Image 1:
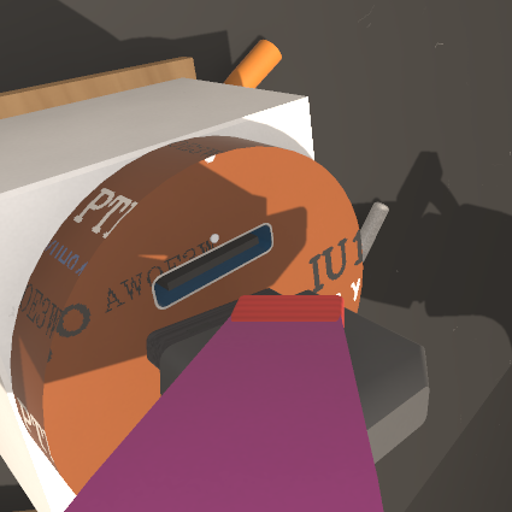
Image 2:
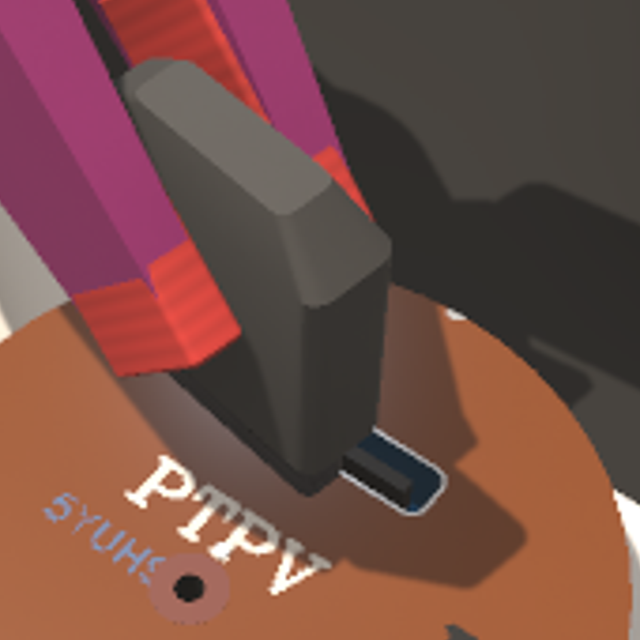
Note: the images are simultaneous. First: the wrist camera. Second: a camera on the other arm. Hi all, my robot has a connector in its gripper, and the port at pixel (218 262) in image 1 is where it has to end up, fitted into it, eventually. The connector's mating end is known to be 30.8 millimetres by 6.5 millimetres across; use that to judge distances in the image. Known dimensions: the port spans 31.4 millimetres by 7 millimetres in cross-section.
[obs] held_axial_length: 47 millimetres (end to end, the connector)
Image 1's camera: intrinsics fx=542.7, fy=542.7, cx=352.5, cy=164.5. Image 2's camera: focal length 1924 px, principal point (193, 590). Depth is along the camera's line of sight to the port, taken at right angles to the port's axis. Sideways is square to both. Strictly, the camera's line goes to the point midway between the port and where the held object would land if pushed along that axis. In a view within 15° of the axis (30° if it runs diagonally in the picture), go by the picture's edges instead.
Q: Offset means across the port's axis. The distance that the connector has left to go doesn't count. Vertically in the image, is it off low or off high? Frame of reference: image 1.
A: Low

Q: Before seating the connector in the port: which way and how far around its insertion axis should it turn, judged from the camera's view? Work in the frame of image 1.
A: counterclockwise 11°
